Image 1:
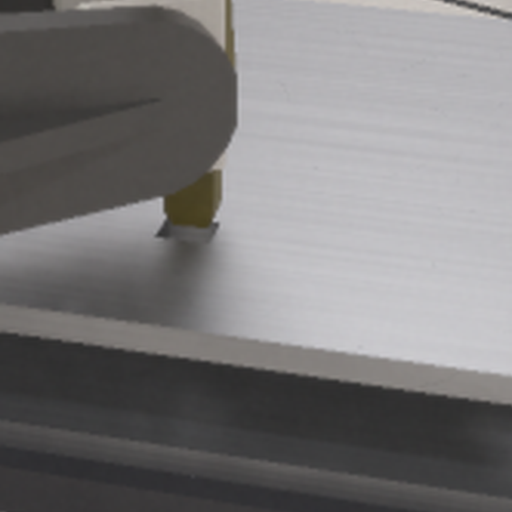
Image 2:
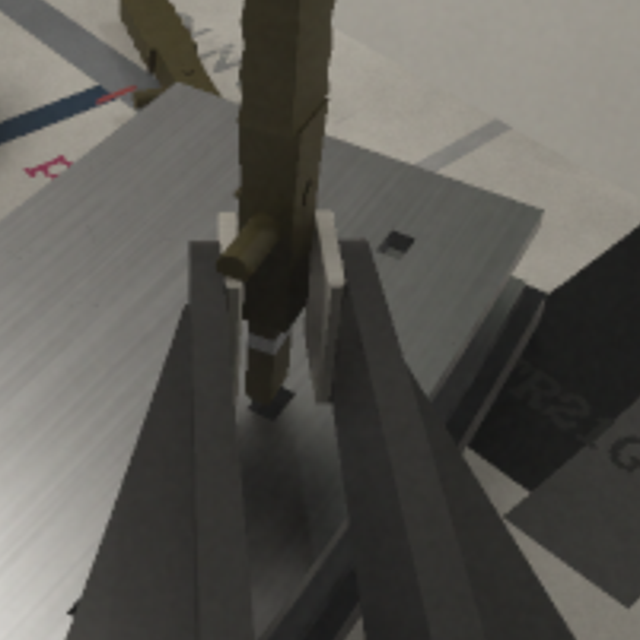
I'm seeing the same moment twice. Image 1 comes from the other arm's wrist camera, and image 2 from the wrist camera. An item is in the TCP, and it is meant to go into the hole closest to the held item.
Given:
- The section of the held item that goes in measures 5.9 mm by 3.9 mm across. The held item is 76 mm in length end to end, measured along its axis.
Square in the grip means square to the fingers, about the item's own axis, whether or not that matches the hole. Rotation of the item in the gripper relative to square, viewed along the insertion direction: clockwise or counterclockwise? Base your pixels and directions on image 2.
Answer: Clockwise
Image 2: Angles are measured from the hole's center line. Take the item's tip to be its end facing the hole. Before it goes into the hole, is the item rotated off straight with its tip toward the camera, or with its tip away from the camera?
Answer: It's rotated with its tip toward the camera.
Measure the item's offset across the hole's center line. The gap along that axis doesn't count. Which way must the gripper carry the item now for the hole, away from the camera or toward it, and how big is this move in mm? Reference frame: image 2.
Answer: Toward the camera, 0.7 mm.
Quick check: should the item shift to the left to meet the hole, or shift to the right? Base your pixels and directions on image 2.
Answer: It should shift to the right.
